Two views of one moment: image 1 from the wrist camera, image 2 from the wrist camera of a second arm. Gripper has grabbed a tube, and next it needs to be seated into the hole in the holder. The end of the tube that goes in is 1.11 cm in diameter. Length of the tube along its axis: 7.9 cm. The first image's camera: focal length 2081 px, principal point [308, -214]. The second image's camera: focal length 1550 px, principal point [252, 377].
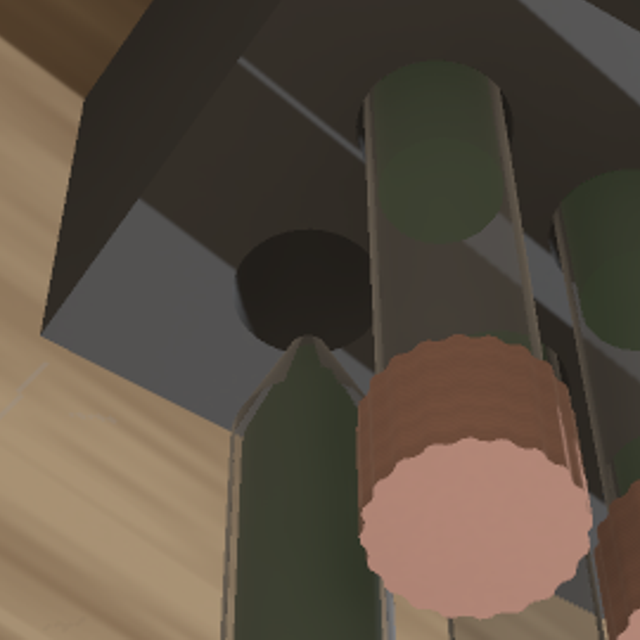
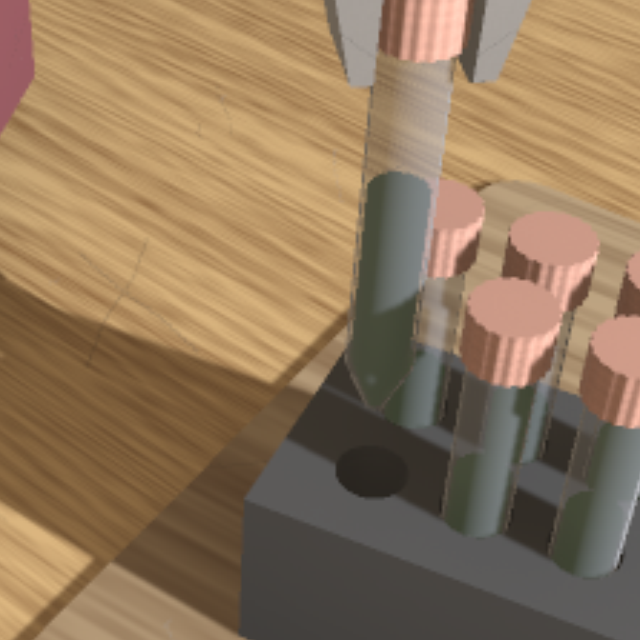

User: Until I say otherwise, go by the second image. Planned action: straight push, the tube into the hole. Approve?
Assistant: Not yet. Shift the tube 0.9 mm to the right and 3.6 mm nearer to the camera. Then guide it straight in.
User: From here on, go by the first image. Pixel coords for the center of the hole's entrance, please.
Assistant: [308, 292]
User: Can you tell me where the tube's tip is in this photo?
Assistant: [308, 350]
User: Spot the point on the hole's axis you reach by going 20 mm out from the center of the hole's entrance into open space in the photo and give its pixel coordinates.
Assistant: [308, 461]
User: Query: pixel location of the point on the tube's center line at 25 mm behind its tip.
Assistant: [308, 598]
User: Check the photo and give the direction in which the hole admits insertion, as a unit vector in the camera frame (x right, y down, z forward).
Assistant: [0.00, -0.39, 0.92]
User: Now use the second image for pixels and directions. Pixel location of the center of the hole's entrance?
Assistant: [372, 471]
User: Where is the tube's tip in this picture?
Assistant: [374, 405]
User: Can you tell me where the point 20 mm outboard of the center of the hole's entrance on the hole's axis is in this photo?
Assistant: [382, 385]
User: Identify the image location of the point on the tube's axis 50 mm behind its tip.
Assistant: [403, 154]
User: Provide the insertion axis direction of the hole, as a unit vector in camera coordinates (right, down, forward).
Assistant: [-0.03, 0.73, 0.68]
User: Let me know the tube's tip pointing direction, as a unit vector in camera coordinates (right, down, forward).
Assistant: [-0.03, 0.73, 0.68]
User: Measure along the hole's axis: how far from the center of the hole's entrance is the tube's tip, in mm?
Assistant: 12.1 mm
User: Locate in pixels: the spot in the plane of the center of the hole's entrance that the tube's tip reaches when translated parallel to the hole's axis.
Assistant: [368, 455]
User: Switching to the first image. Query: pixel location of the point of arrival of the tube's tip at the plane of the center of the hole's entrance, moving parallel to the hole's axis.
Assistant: [308, 254]
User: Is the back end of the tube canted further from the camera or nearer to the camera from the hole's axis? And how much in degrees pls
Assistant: 0.0°
